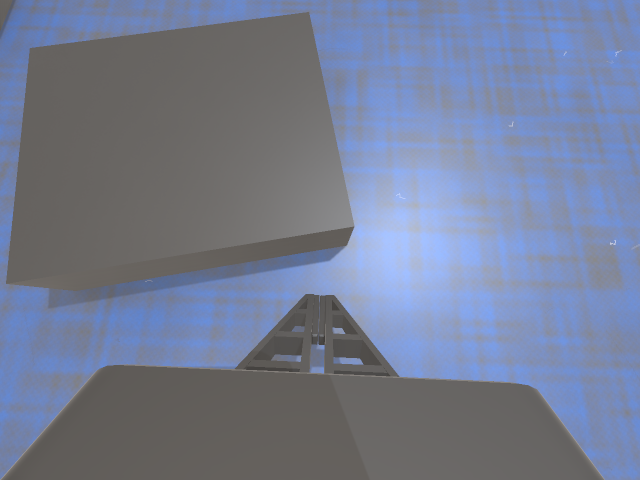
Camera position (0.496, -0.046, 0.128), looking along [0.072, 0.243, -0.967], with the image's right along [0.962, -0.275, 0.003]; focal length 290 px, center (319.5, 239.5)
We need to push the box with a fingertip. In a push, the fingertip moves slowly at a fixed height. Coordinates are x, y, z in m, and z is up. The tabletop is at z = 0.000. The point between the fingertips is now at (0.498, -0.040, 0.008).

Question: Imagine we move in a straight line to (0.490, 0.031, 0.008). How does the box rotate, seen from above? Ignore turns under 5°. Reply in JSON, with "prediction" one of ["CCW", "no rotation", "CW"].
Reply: {"prediction": "CCW"}
